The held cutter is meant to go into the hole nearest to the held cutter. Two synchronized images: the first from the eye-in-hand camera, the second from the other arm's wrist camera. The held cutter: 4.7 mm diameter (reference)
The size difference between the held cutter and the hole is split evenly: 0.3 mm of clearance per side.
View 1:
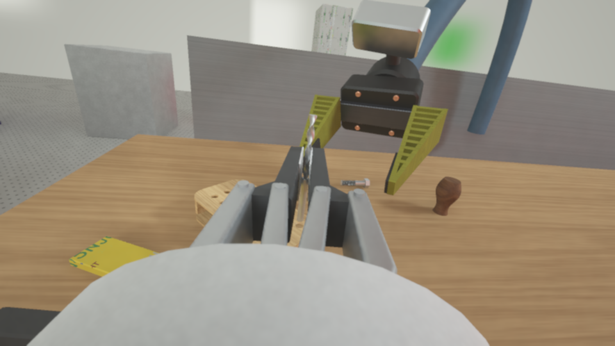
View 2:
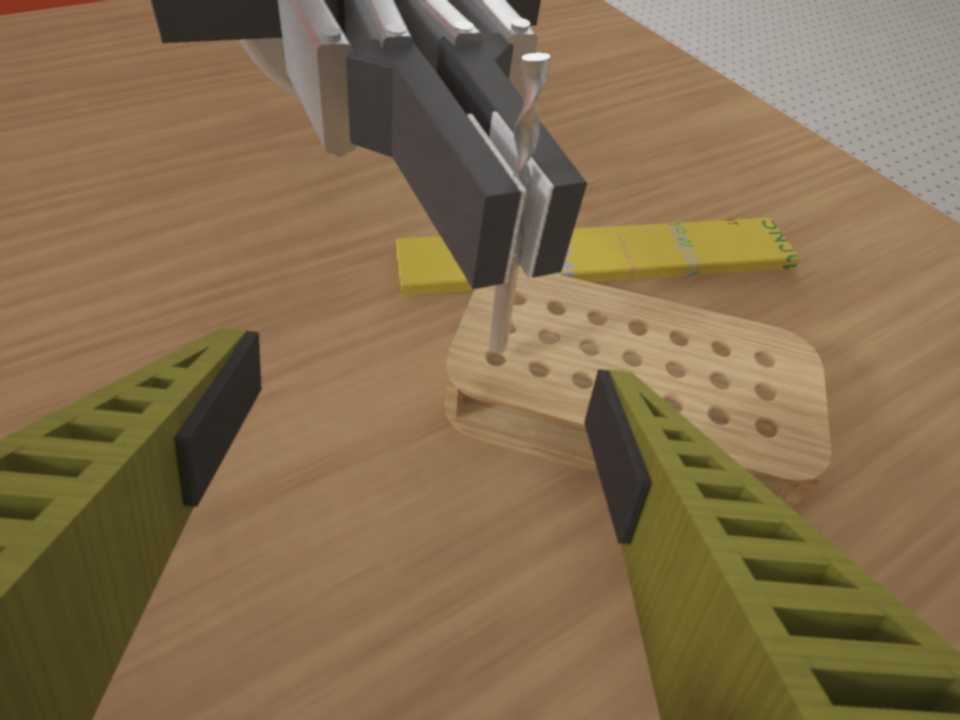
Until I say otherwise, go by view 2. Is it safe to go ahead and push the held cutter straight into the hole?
Yes. It's lined up and straight, so guide it straight in.
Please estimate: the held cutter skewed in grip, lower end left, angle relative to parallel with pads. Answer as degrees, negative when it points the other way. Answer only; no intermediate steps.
-3
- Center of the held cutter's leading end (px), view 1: (299, 220)
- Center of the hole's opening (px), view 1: (299, 225)
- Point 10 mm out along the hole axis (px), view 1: (300, 213)
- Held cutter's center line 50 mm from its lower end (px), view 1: (308, 151)
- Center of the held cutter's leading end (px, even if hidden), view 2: (497, 347)
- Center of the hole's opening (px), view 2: (496, 357)
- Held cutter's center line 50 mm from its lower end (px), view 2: (520, 175)
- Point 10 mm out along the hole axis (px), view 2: (500, 331)
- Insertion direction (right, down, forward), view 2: [-0.06, 0.63, 0.77]
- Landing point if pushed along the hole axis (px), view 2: (496, 357)
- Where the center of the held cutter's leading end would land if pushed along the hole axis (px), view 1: (299, 225)
